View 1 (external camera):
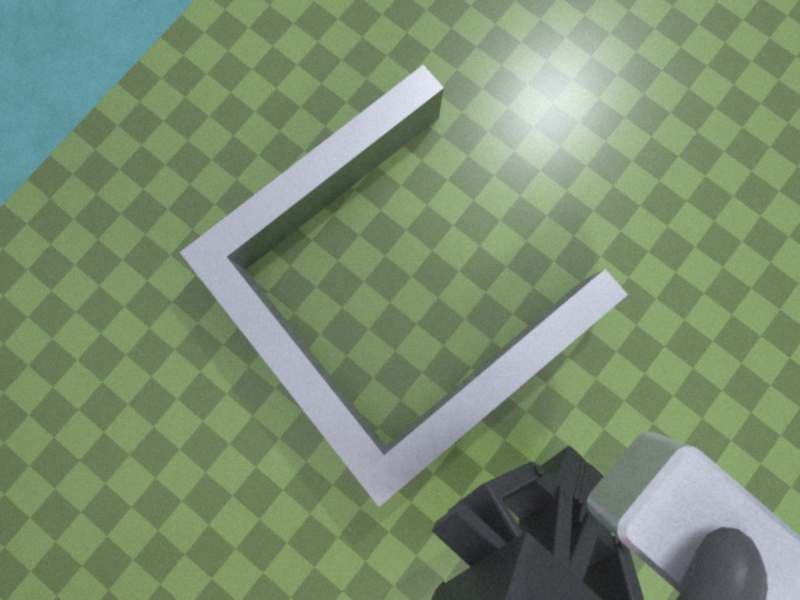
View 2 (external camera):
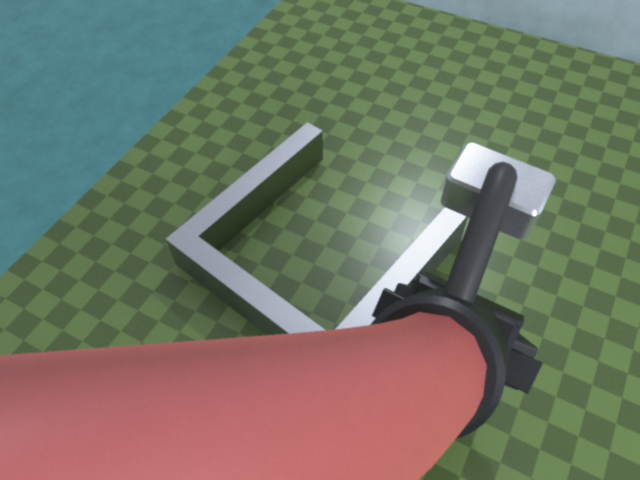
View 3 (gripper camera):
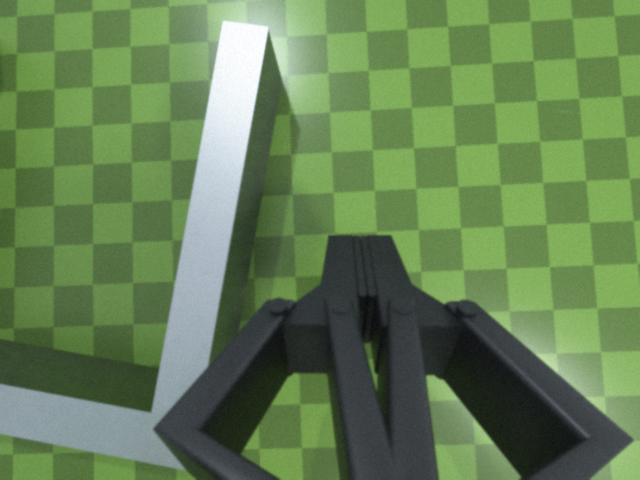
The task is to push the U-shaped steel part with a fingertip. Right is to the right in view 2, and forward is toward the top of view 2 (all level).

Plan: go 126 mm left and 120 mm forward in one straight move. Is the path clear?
No
